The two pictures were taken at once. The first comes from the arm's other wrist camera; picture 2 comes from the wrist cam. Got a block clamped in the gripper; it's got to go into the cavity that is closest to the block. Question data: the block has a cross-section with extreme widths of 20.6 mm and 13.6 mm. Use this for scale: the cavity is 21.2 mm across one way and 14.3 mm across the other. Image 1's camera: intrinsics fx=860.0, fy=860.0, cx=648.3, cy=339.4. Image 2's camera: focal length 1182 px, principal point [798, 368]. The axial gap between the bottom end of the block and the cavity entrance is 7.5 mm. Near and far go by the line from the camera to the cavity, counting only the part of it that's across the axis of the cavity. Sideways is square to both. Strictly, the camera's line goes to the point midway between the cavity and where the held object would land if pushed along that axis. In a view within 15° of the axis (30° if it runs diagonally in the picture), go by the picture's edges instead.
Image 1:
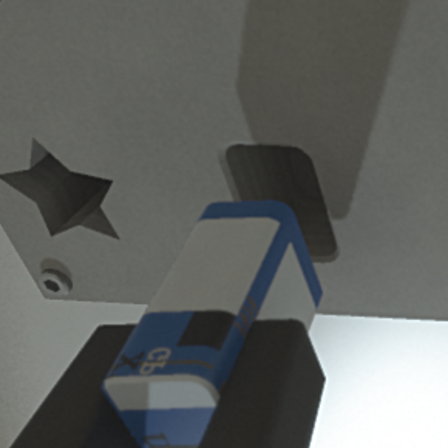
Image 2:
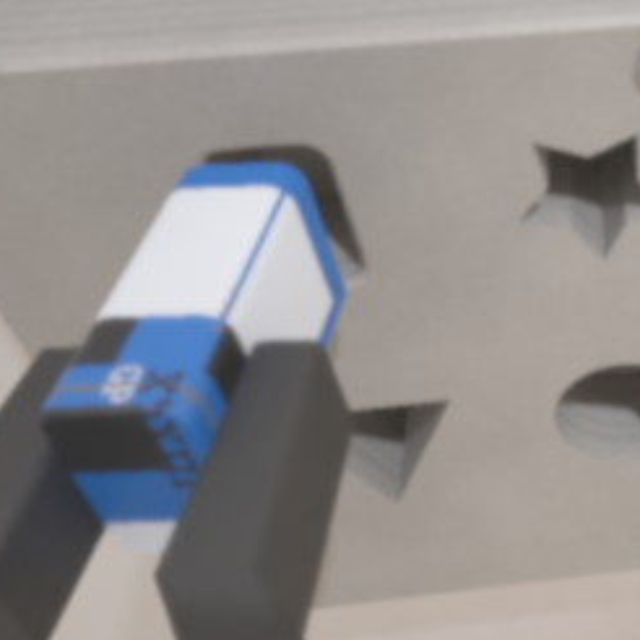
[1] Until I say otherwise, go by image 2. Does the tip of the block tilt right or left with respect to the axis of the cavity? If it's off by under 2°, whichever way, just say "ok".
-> right

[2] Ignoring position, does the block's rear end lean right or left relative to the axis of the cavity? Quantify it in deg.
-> left, 7.0°

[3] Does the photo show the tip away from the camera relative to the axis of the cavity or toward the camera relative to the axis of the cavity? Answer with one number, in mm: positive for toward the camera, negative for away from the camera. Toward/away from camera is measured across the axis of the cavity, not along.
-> 3.8

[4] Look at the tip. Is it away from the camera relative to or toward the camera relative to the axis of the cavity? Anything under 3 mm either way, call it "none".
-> toward
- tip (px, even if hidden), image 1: [267, 252]
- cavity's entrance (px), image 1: [281, 205]
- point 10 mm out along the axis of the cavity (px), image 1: [255, 240]
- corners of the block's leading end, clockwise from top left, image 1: [205, 203], [287, 200], [323, 297], [248, 299]
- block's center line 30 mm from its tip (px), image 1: [202, 390]
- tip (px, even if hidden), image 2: [269, 236]
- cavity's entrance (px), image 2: [286, 223]
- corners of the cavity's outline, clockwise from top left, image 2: [193, 157], [321, 146], [369, 282], [254, 293]
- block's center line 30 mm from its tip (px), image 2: [179, 426]
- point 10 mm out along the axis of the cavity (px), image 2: [273, 277]
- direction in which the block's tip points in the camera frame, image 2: [-0.03, -0.69, 0.72]
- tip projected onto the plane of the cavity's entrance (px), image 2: [279, 196]
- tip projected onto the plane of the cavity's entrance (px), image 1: [285, 226]
